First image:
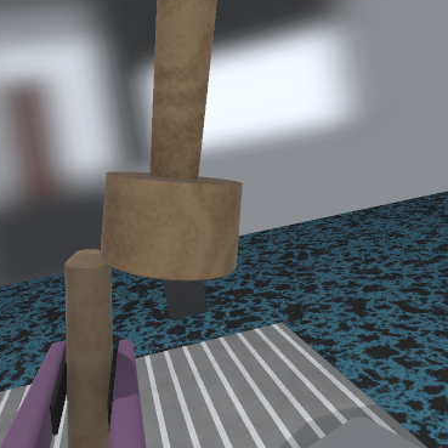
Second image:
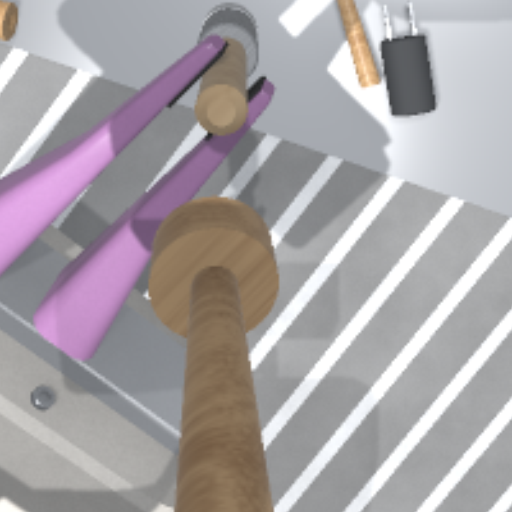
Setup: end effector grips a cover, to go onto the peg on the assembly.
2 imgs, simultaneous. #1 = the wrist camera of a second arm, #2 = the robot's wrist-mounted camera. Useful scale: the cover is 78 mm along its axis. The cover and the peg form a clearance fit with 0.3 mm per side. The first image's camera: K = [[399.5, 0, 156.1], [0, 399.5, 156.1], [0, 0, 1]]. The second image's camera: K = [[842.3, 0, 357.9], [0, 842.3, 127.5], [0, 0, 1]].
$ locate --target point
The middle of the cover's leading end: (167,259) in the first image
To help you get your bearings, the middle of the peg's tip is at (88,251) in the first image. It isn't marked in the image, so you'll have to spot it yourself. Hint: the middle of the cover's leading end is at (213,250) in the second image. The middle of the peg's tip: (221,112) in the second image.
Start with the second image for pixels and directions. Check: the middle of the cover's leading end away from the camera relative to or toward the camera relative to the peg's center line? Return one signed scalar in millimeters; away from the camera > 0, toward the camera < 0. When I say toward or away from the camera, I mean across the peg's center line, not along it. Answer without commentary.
22.9
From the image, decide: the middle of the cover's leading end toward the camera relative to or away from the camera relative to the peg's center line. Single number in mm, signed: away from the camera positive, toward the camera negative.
22.9
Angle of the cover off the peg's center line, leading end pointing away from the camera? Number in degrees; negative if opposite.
-4
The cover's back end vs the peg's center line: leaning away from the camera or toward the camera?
Away
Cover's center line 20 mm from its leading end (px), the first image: (177,123)
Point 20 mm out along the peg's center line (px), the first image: (86,146)
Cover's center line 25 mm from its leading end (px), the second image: (216,333)
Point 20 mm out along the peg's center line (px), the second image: (217,146)
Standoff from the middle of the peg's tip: 2.5 mm
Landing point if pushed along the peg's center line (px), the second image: (213,244)
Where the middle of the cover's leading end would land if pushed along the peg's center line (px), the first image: (168,276)
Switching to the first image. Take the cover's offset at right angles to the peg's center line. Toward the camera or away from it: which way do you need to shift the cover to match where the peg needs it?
Away
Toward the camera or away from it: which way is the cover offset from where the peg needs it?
Toward
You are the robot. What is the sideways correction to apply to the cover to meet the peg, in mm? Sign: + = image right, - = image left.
-13.1 mm
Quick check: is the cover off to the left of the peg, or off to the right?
It's off to the right.
